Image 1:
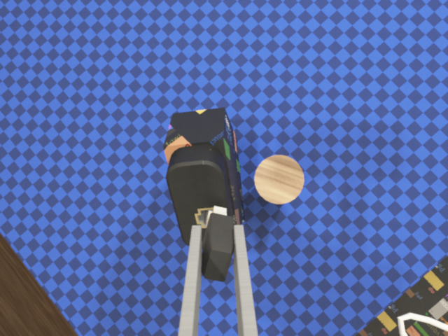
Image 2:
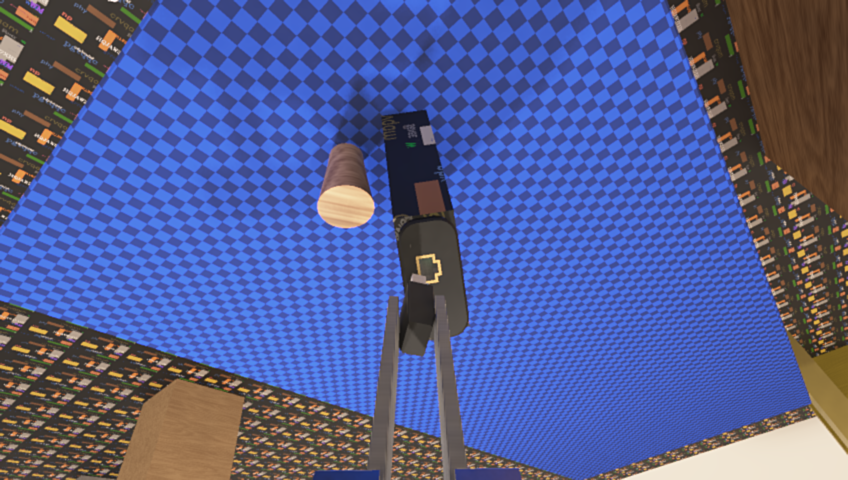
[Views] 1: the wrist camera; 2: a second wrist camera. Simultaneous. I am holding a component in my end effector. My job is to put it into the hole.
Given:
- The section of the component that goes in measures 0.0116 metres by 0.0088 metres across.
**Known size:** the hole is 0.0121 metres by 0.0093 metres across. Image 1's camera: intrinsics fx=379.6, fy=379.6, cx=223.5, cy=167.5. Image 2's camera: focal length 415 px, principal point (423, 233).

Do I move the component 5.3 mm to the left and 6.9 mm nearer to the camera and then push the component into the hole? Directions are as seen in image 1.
Not yet. That move goes the wrong way. Swing the component's rear end 14.3 degrees further from the camera, pivoting on its tip. Roll it 21.5 degrees anticlockwise, as seen from its rear end. Shift the component 5.3 mm to the left and 6.9 mm further from the camera. Then push it straight in.
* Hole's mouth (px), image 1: (208, 218)
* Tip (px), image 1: (217, 216)
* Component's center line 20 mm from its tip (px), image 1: (217, 235)
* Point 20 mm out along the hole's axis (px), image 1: (206, 243)
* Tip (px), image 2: (416, 285)
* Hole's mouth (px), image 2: (427, 269)
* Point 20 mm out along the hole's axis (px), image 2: (429, 277)
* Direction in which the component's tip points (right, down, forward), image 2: [-0.02, -0.34, 0.94]
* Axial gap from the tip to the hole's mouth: 6.1 mm
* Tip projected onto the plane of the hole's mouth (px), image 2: (416, 282)
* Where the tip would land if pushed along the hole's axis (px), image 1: (218, 209)
